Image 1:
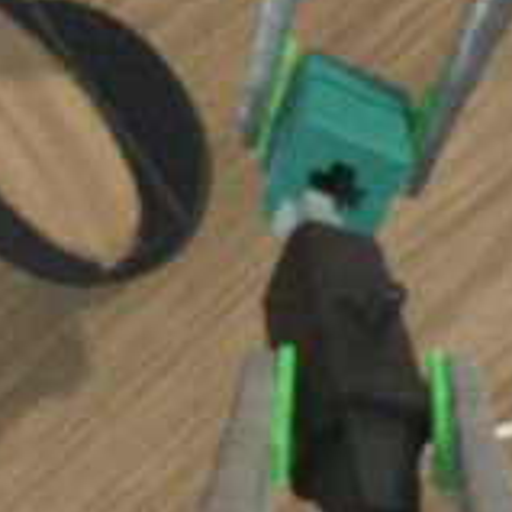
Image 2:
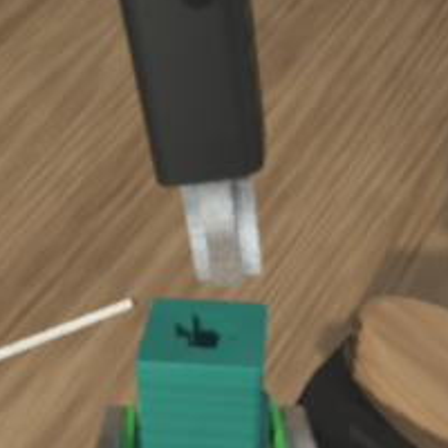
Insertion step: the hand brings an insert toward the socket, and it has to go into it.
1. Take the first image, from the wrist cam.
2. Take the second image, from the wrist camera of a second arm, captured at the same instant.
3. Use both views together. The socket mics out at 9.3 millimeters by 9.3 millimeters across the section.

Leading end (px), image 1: x=307, y=217
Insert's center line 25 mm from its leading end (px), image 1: x=329, y=313
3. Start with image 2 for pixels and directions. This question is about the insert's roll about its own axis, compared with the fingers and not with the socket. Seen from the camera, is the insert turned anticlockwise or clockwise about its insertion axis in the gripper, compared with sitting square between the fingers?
Clockwise
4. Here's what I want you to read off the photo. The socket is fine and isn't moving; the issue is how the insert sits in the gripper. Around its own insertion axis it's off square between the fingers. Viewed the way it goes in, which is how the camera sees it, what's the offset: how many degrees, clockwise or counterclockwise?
22 degrees clockwise
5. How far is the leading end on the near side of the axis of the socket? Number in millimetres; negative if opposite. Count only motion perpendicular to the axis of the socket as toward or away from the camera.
-1.5
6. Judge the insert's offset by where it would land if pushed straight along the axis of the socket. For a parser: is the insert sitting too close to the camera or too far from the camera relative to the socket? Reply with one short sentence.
It is too far from the camera.
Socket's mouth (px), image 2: x=204, y=330
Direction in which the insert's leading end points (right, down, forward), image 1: [-0.14, -0.64, 0.76]
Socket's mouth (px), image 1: x=334, y=191
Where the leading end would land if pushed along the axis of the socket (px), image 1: x=309, y=192
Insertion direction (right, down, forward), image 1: [0.01, -0.59, 0.80]
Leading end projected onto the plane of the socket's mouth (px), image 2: x=228, y=325
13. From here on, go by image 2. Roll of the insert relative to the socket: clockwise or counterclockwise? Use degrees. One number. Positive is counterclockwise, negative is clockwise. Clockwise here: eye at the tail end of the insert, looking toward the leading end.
1
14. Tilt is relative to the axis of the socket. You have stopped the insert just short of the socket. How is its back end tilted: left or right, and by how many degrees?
Left, 9°
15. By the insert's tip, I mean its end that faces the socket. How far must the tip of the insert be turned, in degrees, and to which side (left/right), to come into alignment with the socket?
9 degrees, left
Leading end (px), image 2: x=230, y=271
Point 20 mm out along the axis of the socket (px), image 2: x=205, y=200
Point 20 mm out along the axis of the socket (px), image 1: x=332, y=252
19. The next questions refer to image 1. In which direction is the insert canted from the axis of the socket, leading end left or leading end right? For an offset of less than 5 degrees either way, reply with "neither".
Left
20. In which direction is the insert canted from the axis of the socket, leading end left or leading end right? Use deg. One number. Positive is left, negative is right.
9
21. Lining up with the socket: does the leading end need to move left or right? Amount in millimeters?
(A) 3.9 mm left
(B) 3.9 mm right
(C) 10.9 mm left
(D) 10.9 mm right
B
